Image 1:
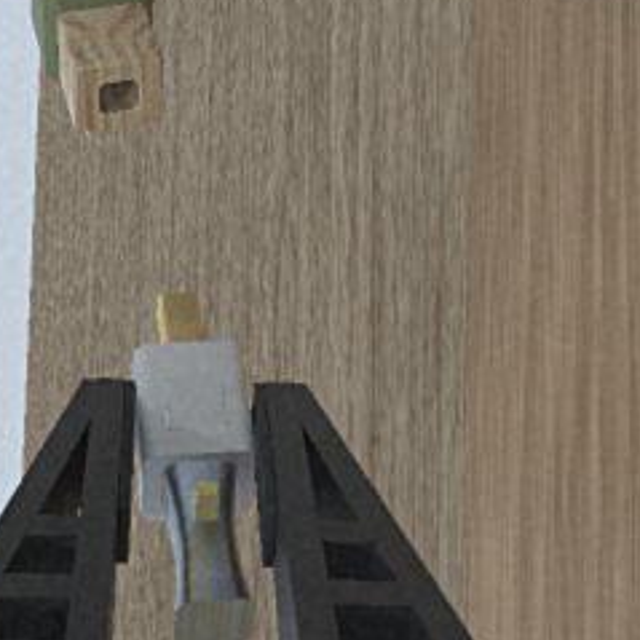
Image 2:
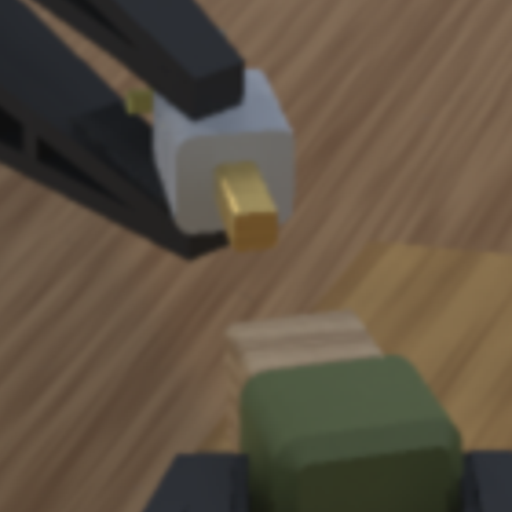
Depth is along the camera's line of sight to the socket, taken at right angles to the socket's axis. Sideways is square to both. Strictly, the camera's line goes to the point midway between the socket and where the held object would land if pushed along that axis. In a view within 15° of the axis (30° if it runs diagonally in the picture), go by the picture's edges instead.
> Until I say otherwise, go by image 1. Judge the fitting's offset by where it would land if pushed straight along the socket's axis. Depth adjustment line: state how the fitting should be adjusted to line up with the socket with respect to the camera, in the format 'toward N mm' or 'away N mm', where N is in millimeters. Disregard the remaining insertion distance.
toward 4.1 mm
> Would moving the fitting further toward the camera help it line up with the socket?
Yes
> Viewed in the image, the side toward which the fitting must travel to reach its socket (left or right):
Right
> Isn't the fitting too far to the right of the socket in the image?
No
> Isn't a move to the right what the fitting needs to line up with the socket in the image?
Yes
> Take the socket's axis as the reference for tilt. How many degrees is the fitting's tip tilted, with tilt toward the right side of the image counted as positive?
9°
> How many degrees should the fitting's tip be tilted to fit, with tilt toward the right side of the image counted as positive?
-9°
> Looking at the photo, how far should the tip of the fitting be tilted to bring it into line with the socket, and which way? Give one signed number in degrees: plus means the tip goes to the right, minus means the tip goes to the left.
-9°
